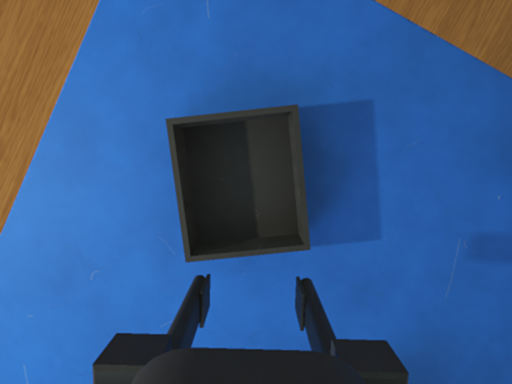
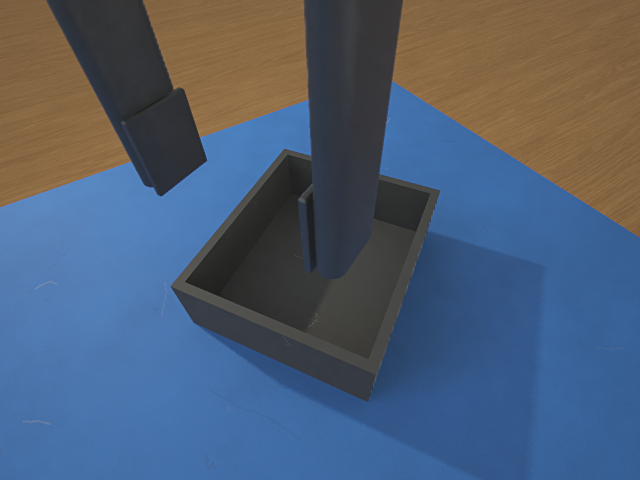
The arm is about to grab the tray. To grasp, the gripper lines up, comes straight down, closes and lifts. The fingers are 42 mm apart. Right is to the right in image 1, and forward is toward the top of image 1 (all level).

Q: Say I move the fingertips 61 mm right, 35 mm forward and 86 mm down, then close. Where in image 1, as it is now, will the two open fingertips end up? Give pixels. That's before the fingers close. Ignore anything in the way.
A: (307, 195) and (363, 196)

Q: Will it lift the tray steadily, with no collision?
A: No.

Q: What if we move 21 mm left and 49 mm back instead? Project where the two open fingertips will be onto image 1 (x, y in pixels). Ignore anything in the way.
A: (171, 381) and (253, 383)

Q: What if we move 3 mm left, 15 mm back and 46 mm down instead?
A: (215, 280) and (281, 282)

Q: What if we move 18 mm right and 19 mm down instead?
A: (248, 274) and (324, 276)

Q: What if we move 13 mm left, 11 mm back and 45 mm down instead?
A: (199, 274) and (265, 276)

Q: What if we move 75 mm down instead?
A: (225, 244) and (282, 246)

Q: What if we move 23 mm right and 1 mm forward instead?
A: (257, 288) and (342, 290)

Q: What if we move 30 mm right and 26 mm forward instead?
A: (271, 238) and (358, 240)
